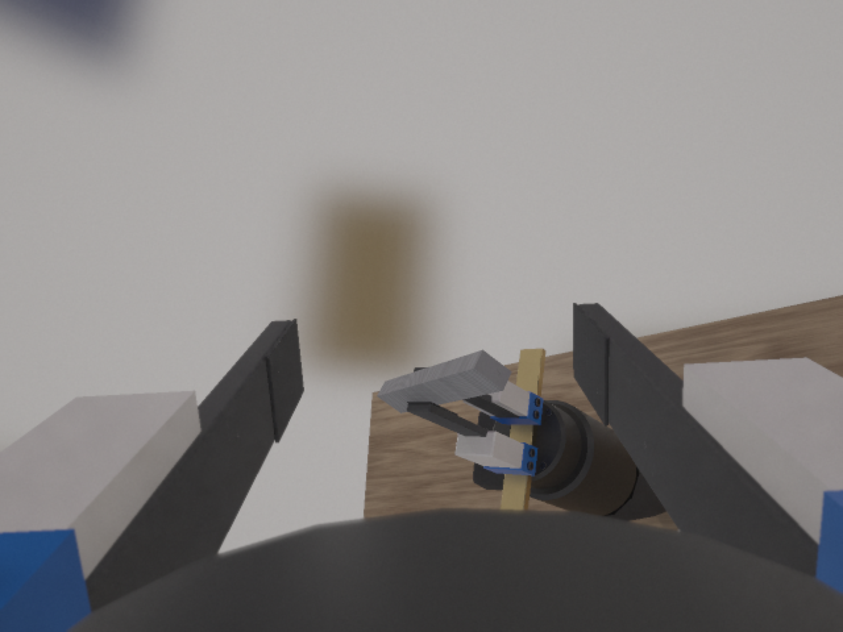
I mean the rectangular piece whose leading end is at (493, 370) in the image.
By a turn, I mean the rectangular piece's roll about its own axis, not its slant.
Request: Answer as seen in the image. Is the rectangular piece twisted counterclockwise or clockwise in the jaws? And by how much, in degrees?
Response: 18.8 degrees clockwise
